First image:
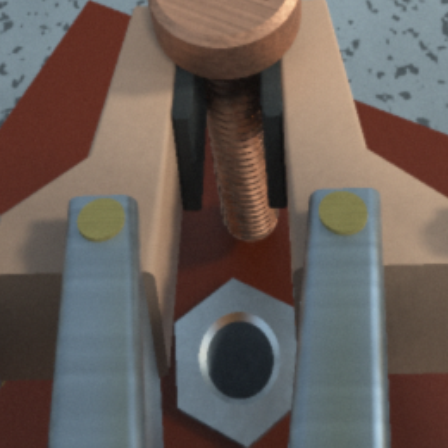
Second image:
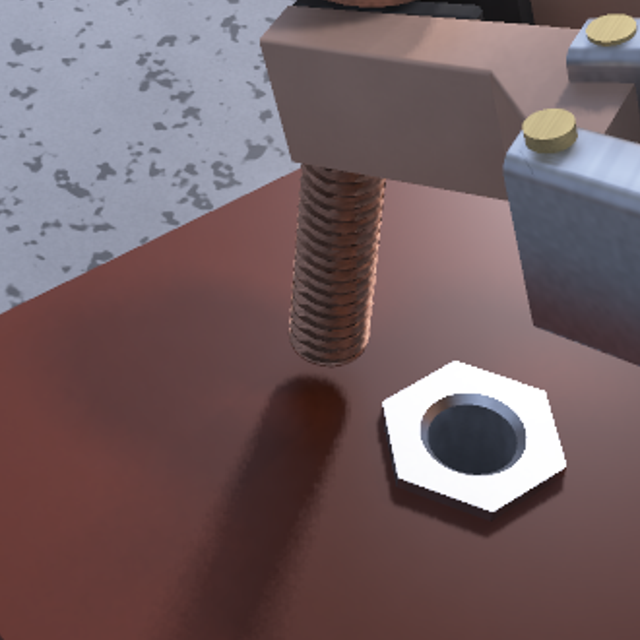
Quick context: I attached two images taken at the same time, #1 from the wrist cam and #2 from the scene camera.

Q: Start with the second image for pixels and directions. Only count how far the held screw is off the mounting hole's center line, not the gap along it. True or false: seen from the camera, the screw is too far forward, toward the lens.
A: False

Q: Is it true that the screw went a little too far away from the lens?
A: Yes
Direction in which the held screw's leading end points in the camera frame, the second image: [-0.02, 0.72, 0.70]
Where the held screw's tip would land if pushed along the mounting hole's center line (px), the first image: [251, 221]
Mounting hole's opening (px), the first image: [239, 356]
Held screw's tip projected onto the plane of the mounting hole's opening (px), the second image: [326, 355]
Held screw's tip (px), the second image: [328, 339]
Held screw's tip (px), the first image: [250, 214]
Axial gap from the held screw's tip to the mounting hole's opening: 3 mm
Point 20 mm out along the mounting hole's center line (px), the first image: [231, 311]
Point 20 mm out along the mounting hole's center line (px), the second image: [493, 320]
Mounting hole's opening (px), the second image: [473, 433]
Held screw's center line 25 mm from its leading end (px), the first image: [242, 144]

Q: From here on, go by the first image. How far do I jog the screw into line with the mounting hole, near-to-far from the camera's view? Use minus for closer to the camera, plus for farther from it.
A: -20 mm
